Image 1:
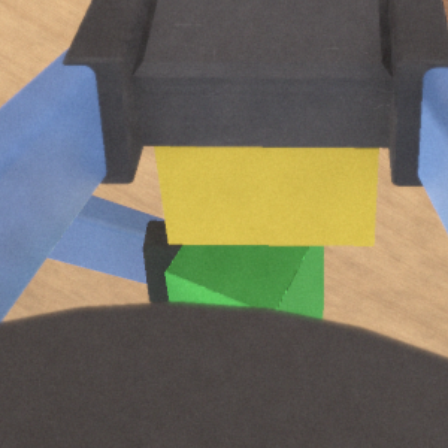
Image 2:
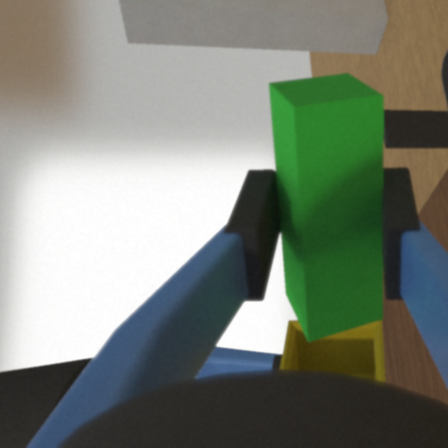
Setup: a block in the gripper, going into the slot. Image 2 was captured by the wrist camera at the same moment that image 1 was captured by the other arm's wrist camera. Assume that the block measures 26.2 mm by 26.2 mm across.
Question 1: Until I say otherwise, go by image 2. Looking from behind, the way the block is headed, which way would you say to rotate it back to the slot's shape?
Clockwise.
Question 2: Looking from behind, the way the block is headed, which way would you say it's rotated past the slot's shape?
Counterclockwise.
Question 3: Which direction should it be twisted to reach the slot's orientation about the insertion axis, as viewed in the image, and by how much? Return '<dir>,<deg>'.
clockwise,23
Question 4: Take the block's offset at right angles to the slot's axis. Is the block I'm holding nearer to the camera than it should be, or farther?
It's nearer than it should be.
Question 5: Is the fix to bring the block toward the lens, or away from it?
Away from the lens, 8 mm.
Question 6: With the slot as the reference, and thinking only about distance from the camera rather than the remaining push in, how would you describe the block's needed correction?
Further from the camera
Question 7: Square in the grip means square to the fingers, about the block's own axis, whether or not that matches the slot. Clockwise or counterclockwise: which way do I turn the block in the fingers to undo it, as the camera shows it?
clockwise
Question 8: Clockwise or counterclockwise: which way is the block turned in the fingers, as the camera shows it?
counterclockwise
